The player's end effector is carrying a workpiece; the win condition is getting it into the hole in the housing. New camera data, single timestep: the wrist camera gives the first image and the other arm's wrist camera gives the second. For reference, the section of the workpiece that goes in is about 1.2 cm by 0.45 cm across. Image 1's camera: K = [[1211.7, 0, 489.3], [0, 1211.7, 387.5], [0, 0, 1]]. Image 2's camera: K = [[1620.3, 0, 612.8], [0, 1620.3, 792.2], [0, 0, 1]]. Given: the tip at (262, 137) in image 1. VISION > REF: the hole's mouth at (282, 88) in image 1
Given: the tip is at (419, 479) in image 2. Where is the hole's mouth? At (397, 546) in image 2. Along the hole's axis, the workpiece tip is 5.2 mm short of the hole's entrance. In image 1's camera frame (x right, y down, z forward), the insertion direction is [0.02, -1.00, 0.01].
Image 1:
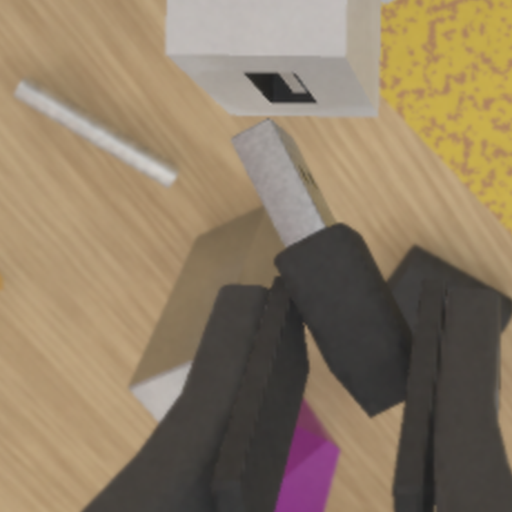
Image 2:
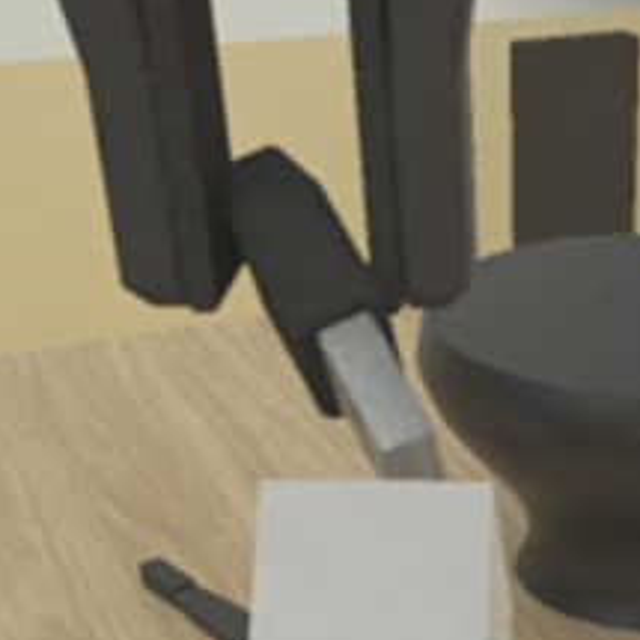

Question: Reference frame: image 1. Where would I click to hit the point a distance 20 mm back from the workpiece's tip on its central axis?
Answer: (353, 314)

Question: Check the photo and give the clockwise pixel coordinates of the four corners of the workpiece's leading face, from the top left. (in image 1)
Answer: (228, 138), (269, 116), (293, 136), (255, 156)

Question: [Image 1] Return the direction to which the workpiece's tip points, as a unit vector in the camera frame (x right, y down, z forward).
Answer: [-0.46, -0.89, -0.03]

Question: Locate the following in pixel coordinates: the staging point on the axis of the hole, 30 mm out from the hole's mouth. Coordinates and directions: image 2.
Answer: (411, 211)

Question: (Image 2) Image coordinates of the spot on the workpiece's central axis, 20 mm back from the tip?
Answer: (312, 287)

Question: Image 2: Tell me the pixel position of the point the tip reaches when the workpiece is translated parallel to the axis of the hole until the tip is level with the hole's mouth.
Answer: (416, 541)

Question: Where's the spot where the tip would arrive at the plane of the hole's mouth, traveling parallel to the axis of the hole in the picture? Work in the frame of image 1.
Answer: (263, 85)

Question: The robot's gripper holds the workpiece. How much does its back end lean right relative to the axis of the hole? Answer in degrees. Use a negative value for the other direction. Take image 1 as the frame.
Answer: 28

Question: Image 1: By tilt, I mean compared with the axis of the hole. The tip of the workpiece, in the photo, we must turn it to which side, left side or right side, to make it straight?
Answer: right

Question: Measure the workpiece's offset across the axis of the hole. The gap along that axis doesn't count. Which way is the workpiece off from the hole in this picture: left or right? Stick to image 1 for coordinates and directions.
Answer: left

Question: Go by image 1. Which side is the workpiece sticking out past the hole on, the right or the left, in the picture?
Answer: left

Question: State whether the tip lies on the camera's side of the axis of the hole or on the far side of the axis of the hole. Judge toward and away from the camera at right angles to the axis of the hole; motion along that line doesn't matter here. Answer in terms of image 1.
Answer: camera's side

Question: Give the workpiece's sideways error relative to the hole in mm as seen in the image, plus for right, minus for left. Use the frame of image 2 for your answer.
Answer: +1 mm

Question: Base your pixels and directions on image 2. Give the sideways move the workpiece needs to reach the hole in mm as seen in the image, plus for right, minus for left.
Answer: -1 mm
